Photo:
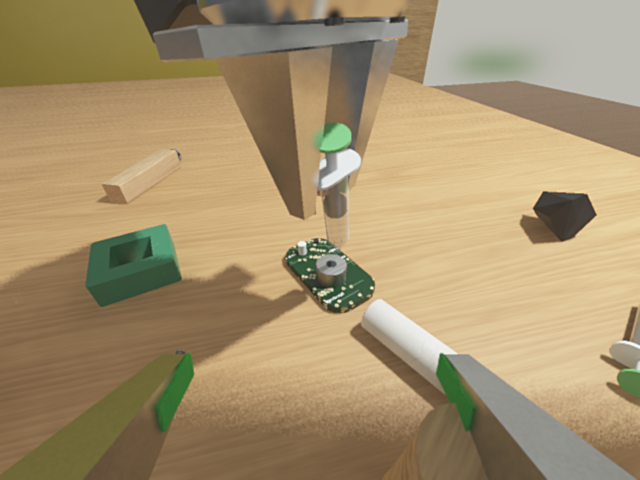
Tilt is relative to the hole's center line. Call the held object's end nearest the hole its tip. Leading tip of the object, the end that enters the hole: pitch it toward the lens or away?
Toward the lens

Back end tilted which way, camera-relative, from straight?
Toward the camera.

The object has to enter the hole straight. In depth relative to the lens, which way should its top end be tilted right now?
Away from the lens

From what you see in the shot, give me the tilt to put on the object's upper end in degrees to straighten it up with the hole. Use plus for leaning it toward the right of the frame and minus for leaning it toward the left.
4°

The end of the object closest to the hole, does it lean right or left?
It leans right.

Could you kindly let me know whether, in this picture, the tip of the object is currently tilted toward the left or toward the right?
The tip is tilted toward the right.

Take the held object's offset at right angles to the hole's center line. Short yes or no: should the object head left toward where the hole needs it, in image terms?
Yes

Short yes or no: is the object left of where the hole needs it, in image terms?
No

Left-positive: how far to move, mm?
4.1 mm
